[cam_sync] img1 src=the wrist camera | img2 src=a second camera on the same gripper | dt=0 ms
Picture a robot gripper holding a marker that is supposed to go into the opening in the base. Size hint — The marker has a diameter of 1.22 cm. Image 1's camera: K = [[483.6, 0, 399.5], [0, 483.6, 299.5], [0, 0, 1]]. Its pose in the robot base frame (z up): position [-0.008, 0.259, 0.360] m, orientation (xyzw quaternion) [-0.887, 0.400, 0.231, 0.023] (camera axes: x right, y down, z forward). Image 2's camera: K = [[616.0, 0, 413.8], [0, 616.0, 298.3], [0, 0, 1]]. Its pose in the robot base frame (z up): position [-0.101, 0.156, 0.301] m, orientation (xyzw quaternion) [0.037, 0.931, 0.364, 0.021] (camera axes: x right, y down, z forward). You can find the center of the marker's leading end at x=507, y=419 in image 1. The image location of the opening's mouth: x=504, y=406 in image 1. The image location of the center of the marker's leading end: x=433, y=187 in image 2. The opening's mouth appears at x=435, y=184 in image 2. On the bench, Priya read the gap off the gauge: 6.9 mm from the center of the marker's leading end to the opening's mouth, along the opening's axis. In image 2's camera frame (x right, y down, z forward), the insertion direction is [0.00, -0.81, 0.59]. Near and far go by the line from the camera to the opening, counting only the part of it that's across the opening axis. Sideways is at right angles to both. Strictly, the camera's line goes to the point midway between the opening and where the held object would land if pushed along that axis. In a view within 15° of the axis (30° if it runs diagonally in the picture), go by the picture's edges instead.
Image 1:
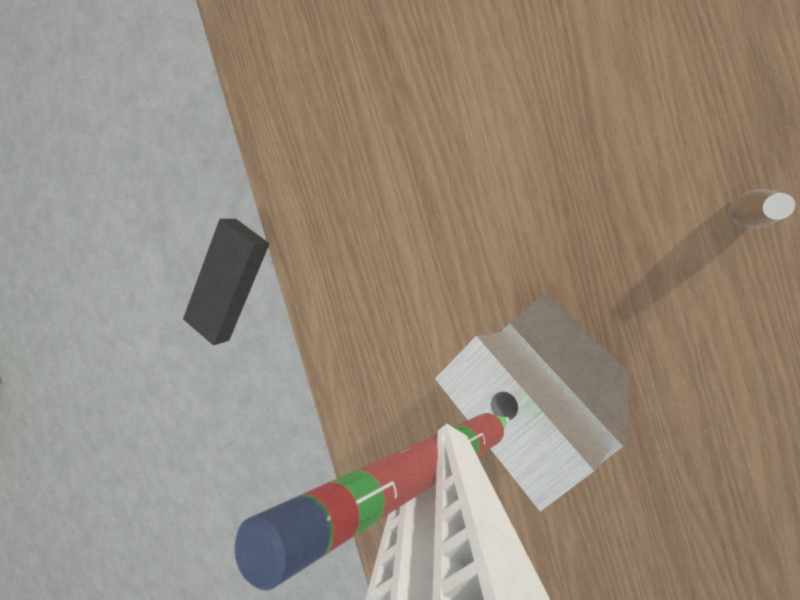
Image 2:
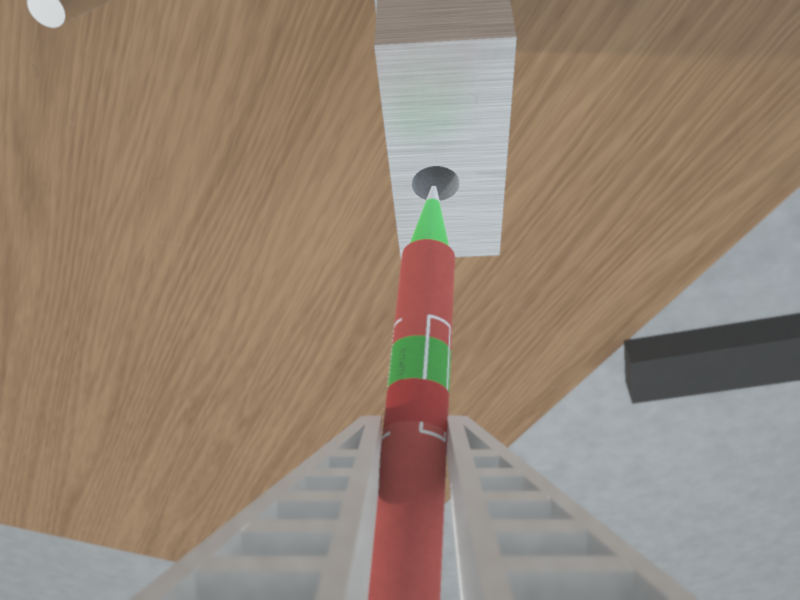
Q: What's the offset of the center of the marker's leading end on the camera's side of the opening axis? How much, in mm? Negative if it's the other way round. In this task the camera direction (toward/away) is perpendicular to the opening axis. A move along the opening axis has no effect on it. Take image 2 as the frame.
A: 5
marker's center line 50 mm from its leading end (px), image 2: x=420, y=360
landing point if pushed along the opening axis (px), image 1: x=513, y=415
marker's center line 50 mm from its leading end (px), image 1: x=459, y=445
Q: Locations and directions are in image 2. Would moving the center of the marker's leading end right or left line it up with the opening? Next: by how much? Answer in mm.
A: 0 mm
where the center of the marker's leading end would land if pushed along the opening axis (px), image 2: x=433, y=168
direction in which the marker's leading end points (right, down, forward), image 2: [0.07, -0.81, 0.59]
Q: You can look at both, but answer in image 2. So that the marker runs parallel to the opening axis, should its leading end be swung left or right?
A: left
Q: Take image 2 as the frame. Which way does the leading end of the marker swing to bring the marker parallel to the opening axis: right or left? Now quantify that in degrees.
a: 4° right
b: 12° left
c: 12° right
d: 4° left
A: d
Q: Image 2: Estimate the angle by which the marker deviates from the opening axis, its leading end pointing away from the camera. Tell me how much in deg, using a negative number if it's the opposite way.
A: 0
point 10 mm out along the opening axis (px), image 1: x=495, y=410
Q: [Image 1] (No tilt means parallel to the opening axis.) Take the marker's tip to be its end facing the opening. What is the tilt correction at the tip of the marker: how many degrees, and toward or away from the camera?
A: 4° toward the camera
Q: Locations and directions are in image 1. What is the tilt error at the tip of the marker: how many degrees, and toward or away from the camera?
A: 4° away from the camera
